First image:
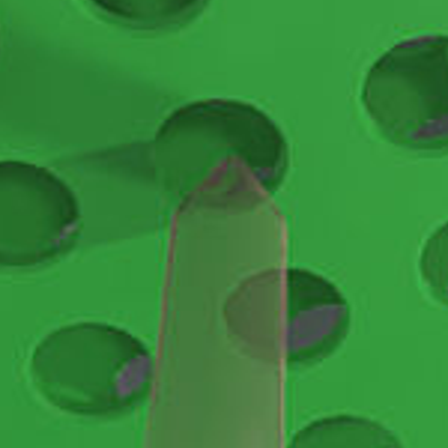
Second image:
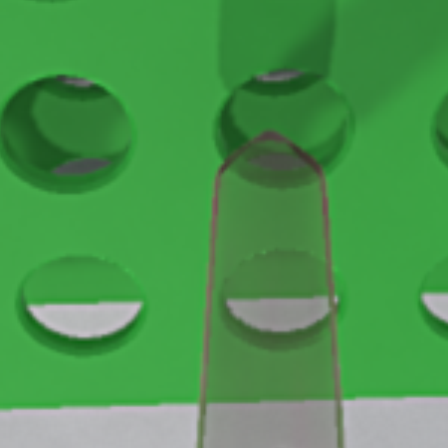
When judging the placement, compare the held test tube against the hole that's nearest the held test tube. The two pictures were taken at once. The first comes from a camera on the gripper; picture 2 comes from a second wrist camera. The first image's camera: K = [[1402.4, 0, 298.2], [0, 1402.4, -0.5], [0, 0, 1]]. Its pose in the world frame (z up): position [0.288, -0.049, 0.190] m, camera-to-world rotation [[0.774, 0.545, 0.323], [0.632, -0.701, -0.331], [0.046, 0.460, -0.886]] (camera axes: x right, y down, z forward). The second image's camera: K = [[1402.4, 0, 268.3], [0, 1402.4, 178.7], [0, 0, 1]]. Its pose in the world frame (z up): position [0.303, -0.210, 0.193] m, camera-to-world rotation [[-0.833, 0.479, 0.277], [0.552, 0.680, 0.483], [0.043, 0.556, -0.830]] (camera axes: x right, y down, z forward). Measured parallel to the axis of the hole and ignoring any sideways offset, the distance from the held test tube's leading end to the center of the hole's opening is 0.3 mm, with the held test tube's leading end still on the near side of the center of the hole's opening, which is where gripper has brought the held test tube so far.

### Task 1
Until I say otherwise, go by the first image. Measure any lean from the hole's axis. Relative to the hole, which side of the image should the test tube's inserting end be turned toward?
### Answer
Left
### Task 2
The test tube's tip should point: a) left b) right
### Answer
a
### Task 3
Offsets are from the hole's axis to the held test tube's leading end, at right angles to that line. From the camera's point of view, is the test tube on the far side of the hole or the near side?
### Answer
The far side
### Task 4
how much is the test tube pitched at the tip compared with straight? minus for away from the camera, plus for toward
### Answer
+3°
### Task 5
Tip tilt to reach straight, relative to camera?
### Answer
3° away from the camera.
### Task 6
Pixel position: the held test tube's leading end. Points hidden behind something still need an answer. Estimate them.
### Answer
(232, 167)
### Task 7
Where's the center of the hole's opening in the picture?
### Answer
(217, 158)
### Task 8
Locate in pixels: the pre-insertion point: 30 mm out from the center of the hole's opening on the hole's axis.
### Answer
(215, 316)
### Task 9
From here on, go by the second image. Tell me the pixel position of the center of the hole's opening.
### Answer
(284, 130)
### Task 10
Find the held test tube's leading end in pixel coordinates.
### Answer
(270, 141)
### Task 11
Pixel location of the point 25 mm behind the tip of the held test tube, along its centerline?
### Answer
(270, 249)
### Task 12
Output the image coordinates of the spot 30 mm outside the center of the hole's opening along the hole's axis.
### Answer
(298, 276)
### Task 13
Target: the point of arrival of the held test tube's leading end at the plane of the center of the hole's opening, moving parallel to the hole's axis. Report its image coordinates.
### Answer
(270, 140)
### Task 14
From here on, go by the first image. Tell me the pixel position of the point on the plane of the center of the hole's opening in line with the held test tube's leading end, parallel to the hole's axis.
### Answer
(232, 166)
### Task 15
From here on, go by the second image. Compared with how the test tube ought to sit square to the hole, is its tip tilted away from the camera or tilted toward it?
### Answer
Away from the camera
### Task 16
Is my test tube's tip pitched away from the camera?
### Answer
Yes.
